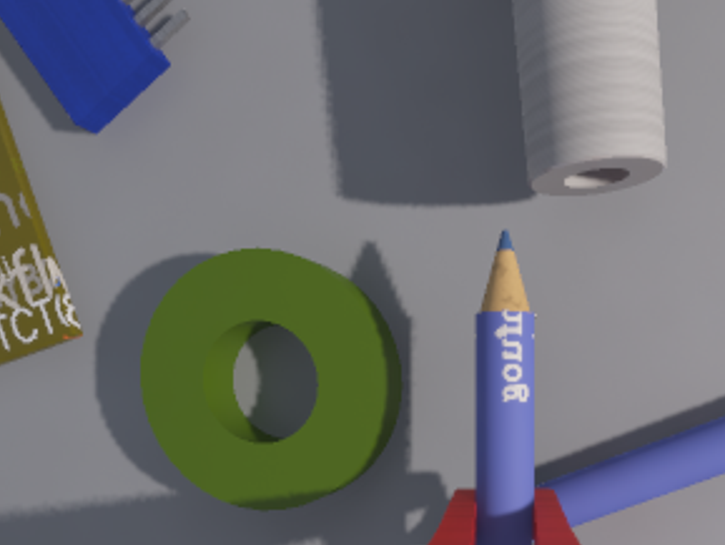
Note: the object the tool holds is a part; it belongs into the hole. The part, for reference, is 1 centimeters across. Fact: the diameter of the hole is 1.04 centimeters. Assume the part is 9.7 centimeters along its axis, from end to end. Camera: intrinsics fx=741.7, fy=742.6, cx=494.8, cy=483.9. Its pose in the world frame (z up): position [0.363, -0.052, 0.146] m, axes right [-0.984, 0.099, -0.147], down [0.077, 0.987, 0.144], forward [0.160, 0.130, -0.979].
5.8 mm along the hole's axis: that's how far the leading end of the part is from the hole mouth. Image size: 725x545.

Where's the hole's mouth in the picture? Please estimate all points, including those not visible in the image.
x=596, y=178
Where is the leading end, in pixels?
x=505, y=230
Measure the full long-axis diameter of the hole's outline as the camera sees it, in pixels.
67
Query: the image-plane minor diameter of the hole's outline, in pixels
17
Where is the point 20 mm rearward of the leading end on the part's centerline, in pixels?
x=504, y=354
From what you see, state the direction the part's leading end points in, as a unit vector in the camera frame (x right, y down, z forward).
[0.00, -0.99, -0.11]
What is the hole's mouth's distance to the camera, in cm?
12.8 cm
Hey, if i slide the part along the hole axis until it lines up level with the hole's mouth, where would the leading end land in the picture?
x=501, y=193
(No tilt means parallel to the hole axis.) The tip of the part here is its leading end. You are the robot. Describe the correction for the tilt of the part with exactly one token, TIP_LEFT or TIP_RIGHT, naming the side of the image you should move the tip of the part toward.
TIP_LEFT
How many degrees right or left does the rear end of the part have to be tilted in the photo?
6° right.
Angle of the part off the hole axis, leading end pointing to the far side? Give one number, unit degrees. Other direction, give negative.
2
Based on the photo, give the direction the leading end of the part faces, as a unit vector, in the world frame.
[-0.09, -0.99, -0.03]
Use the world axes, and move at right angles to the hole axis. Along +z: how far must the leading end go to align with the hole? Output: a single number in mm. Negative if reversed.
1.3
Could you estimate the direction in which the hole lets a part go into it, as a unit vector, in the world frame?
[0.00, -1.00, 0.00]
